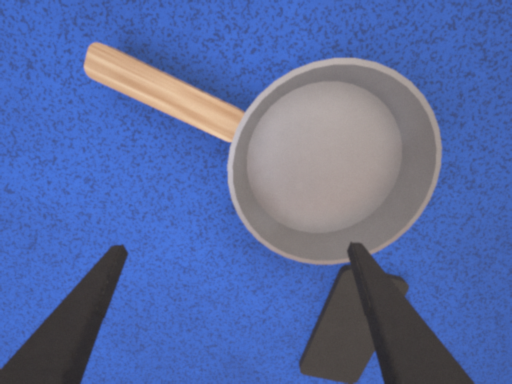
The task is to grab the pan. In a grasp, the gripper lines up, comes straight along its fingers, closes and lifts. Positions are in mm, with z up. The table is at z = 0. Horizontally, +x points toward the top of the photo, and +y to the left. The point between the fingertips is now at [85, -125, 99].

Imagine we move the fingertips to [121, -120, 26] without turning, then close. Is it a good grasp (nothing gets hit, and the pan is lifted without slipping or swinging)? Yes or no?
No

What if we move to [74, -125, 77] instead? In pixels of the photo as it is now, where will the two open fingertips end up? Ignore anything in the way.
[145, 245] and [334, 243]

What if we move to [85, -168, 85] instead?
[215, 235] and [419, 233]

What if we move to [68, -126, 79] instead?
[147, 255] and [336, 253]

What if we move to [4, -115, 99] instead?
[130, 368] and [315, 366]

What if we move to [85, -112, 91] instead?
[107, 241] and [320, 239]

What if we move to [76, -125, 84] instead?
[140, 248] and [338, 246]

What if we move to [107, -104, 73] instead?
[102, 189] and [301, 187]
